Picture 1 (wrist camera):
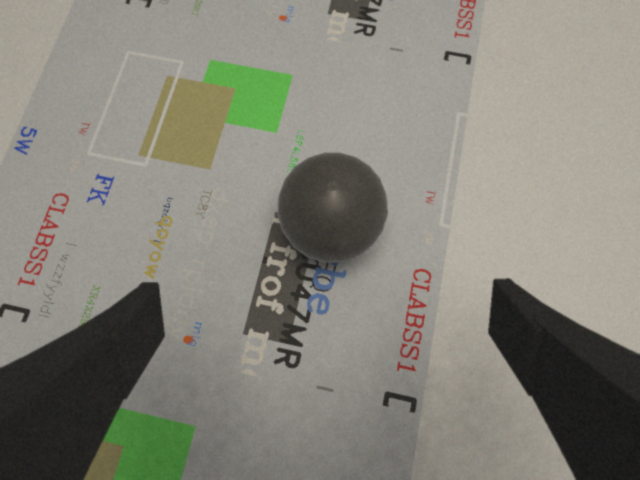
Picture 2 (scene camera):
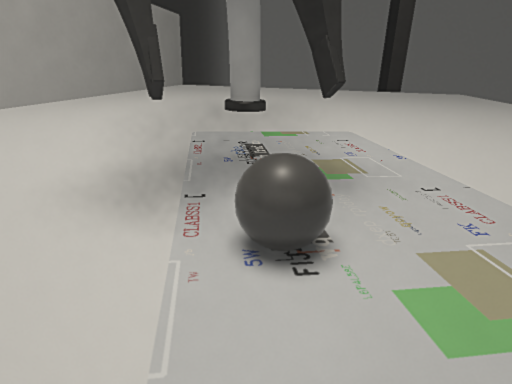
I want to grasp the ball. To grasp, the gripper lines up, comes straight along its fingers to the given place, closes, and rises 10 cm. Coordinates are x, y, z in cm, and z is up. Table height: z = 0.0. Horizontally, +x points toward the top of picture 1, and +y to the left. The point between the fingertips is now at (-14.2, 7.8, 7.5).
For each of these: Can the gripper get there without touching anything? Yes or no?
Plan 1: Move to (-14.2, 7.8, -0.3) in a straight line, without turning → No
